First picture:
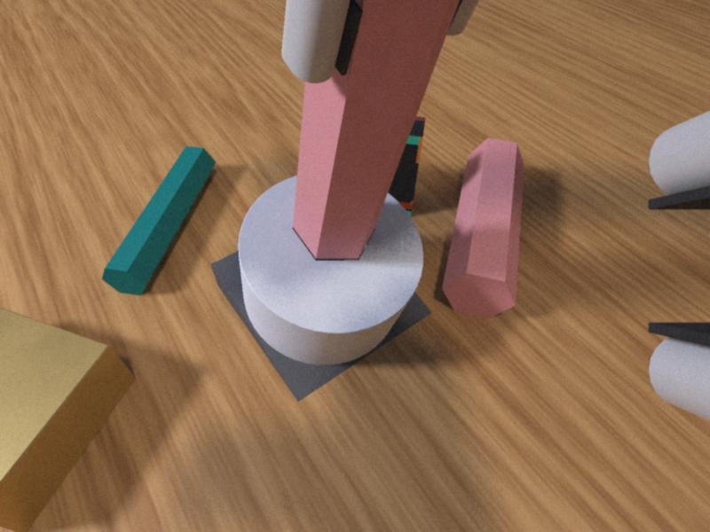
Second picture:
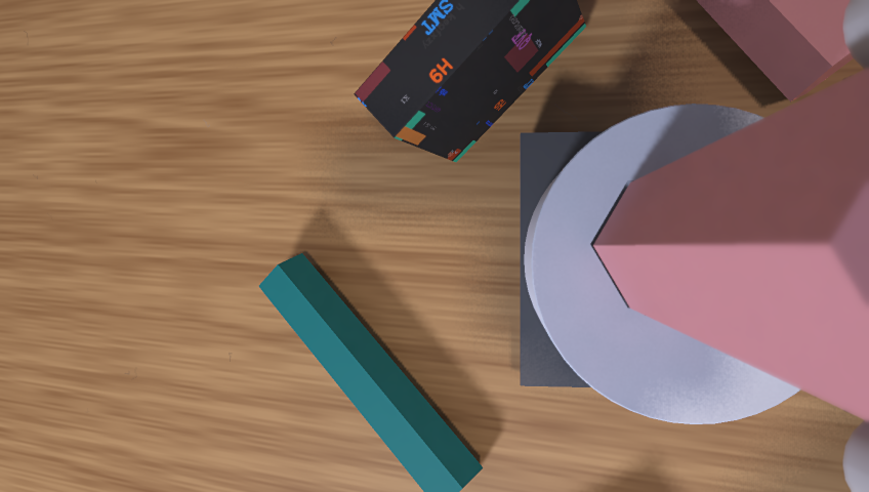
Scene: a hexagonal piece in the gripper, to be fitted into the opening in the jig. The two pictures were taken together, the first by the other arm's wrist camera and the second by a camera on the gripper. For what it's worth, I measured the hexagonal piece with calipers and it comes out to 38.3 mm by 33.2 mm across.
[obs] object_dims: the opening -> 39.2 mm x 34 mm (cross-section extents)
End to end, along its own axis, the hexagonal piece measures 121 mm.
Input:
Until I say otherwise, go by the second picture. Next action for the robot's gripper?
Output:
It's lined up and straight, so slide it straight in.
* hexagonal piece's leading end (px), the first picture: [334, 227]
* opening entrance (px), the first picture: [334, 228]
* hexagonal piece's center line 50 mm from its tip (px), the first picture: [351, 153]
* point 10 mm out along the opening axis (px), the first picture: [337, 216]
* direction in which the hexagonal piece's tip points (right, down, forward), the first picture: [-0.16, 0.47, 0.87]
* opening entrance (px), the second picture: [665, 244]
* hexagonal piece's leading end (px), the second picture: [667, 245]
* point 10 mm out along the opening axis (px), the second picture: [676, 244]
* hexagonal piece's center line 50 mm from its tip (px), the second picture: [739, 245]
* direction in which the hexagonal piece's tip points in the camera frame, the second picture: [0.10, 0.00, 0.99]
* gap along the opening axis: 2 mm
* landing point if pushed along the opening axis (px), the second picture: [666, 245]
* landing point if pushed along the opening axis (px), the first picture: [334, 228]
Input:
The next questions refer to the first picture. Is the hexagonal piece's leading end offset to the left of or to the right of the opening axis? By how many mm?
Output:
0 mm
